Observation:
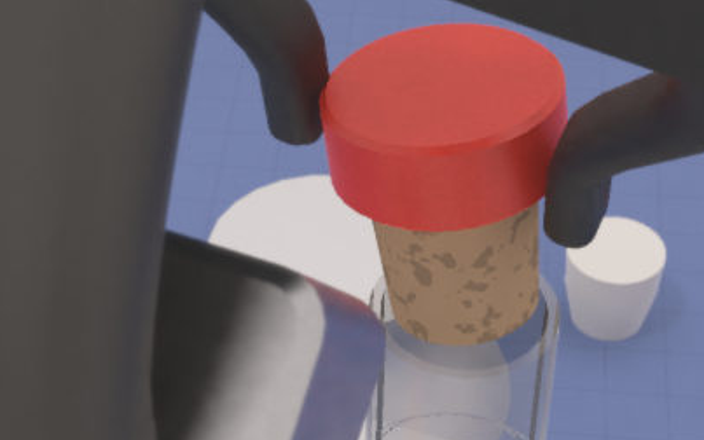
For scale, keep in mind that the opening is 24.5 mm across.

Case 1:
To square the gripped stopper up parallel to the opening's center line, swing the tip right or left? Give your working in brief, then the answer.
Tip at (464, 299)
30 mm back along its center line: (445, 125)
If it were straight, that would be at (476, 139)
The difference has a component of 32.4 px left
At about 7.37 px/mm, that's 32.4 / 7.37 = 4.4 mm
Its top leans asin(4.4 / 30) = 8° that way, so its tip points right
=> left
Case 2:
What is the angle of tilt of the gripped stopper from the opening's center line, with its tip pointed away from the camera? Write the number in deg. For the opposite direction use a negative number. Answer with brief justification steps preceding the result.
Tip at (464, 299)
30 mm back along its center line: (445, 125)
If it were straight, that would be at (476, 139)
The difference has a component of 13.7 px away from the camera
At about 4.62 px/mm, that's 13.7 / 4.62 = 3.0 mm
Its top leans asin(3.0 / 30) = 6° that way, so its tip points toward the camera
=> -6
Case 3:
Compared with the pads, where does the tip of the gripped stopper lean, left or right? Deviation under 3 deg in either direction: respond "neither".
right
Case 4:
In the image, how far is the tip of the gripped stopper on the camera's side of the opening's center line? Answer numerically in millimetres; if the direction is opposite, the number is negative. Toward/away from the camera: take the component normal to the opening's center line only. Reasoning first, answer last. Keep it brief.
Tip at (464, 299), opening at (464, 309)
Gap along the axis ≈ 2.0 mm
Pushed straight in, it lands at (464, 309)
Its miss has a component of 0.4 px away from the camera
Scale that way ≈ 4.76 px/mm
Offset = 0.4 / 4.76 = 0.1 mm
=> -0.1
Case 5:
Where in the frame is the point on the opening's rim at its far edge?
(468, 253)
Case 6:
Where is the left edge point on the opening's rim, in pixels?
(380, 303)
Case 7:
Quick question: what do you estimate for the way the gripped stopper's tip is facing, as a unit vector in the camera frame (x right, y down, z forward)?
[0.13, 0.81, 0.57]
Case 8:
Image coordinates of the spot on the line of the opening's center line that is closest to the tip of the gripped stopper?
(465, 299)
